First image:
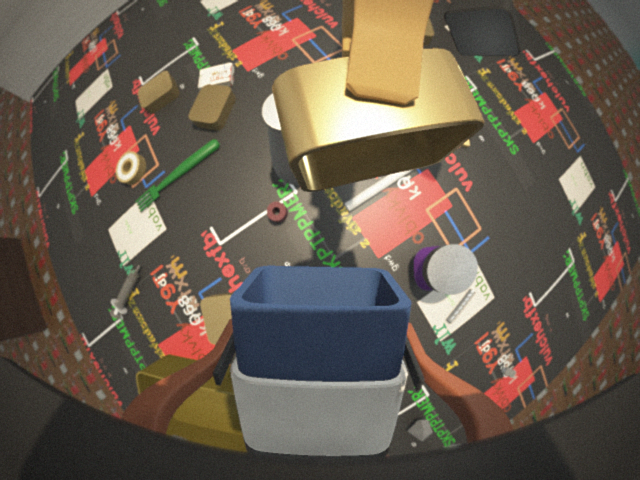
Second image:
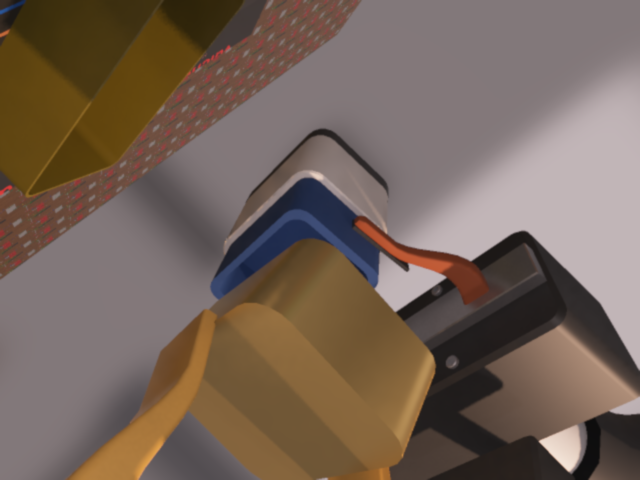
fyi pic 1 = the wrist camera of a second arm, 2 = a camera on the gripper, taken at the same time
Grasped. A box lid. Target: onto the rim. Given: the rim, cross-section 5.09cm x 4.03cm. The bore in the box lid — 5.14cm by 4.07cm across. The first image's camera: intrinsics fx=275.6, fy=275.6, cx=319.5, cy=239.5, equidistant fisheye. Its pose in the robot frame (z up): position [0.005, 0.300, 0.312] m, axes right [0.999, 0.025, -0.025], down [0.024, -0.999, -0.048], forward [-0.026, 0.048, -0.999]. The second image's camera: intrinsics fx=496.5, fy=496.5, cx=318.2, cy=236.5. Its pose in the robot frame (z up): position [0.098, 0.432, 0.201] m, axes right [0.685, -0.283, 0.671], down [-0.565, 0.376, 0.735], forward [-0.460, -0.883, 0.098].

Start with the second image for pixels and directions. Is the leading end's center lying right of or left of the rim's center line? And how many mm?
right, 9.6 mm
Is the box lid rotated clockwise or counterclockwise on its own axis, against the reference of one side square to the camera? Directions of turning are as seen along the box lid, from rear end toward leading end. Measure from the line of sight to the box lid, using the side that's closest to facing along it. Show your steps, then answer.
Across its leading end, its midline runs from [252, 274] to [368, 399]
Square to the camera, that would run from [241, 288] to [384, 390]
So it's rolled about 19° clockwise
Answer: clockwise
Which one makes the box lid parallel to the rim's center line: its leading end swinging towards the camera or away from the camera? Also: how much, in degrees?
away, 7°
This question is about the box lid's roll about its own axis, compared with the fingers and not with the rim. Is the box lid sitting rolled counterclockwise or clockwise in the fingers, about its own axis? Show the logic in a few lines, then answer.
Across its leading end, its midline runs from [252, 274] to [368, 399]
Square in the fingers, that would run from [255, 272] to [365, 400]
So it's rolled about 3° counterclockwise
Answer: counterclockwise
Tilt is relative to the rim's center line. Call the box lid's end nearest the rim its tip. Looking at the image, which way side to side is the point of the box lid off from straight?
Right
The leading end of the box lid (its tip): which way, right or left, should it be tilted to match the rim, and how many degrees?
Left, 18°
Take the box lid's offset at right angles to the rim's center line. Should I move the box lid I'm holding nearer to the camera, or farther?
I should move it farther.
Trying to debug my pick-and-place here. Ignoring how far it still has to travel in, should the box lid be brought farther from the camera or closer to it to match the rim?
Farther
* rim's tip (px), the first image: [321, 283]
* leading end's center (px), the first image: [385, 159]
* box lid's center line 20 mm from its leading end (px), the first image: [366, 105]
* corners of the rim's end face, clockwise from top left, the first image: [258, 265], [385, 267], [416, 309], [223, 304]
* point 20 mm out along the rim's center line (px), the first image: [322, 221]
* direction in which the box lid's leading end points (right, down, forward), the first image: [0.24, 0.97, -0.04]
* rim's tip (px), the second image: [291, 284]
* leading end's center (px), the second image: [311, 338]
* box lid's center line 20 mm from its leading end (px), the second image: [272, 396]
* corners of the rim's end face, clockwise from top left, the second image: [203, 288], [297, 202], [386, 280], [287, 351]
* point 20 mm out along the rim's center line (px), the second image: [280, 323]
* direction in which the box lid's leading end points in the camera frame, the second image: [0.45, -0.52, 0.73]
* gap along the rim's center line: 39.8 mm
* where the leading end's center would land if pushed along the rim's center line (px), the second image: [328, 253]
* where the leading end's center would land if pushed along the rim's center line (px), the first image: [379, 284]
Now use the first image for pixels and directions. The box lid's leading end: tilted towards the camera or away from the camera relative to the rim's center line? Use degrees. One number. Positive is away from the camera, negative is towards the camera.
-11
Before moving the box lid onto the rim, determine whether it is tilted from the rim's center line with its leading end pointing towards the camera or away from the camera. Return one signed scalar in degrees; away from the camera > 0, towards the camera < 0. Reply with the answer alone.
-11
